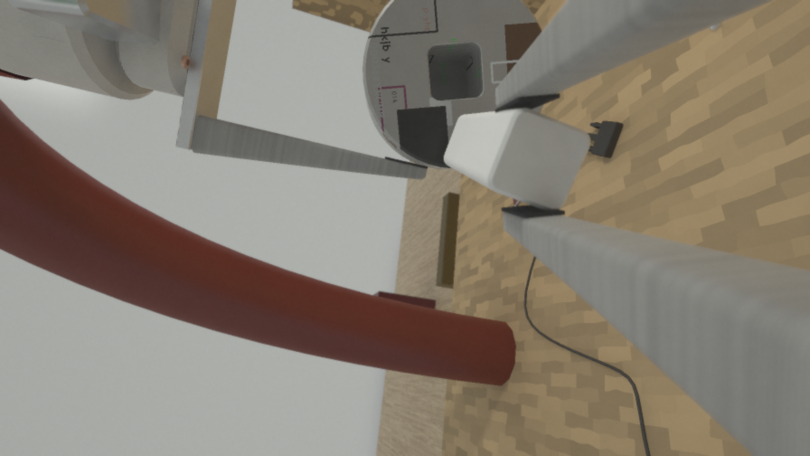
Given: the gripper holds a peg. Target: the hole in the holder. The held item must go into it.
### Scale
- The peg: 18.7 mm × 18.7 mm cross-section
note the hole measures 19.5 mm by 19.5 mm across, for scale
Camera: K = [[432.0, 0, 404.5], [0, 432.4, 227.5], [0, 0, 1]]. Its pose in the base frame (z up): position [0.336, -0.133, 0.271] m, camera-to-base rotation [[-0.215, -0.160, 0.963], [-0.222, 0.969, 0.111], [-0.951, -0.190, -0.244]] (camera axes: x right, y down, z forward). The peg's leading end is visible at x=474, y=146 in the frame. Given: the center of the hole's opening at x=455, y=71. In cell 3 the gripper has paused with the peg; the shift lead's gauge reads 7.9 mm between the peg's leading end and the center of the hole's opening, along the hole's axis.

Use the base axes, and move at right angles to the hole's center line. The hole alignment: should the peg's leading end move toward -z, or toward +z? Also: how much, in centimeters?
+z, 1.16 cm
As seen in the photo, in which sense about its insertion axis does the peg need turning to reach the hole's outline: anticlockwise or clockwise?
anticlockwise
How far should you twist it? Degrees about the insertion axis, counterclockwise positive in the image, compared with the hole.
+24.7
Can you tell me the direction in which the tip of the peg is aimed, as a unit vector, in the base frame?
[0.99, -0.10, -0.13]
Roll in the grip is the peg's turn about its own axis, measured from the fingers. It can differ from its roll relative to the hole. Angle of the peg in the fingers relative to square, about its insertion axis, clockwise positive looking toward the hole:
+24.8°
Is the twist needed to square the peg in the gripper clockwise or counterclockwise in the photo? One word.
counterclockwise
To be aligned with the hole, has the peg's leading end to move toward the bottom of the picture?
No
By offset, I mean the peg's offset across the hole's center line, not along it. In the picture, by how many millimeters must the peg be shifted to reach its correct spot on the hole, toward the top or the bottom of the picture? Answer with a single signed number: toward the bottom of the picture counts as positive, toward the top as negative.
-27.5 mm
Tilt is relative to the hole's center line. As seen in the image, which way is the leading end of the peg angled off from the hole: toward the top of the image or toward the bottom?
top
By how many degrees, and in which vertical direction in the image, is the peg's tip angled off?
6.1° up
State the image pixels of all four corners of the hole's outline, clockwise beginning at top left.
x=427, y=45, x=480, y=41, x=483, y=96, x=431, y=101
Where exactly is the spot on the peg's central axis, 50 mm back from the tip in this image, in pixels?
x=520, y=157
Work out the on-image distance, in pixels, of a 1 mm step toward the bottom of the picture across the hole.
2.8
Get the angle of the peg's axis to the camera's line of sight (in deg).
13.2°
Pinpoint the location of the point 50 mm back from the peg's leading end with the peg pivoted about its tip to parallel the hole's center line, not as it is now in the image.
x=520, y=134
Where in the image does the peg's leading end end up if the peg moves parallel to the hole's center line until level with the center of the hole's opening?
x=469, y=148
